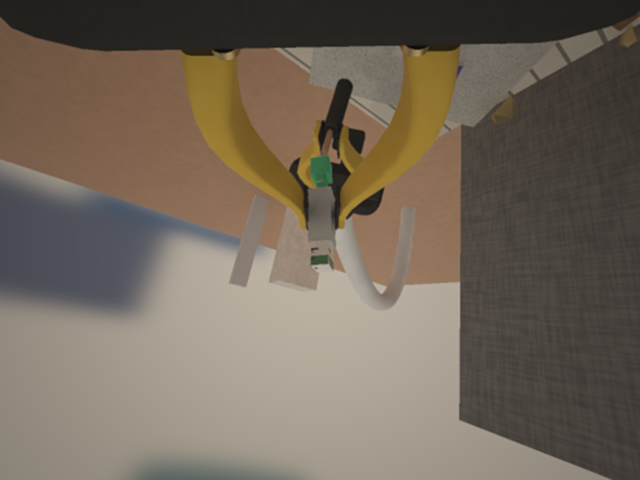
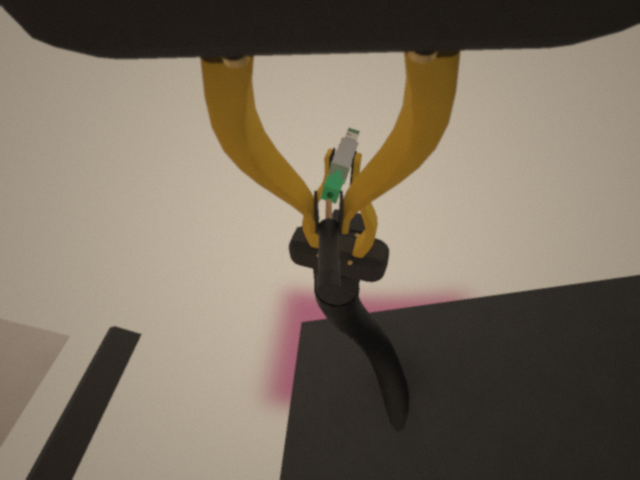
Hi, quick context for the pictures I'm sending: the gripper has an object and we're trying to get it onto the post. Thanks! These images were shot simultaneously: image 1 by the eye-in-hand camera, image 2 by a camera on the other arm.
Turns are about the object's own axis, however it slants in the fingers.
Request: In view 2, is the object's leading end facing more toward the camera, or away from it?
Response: toward
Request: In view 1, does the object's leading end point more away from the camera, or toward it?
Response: away
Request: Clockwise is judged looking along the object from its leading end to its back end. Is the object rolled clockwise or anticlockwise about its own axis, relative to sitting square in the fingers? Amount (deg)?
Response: clockwise, 11°
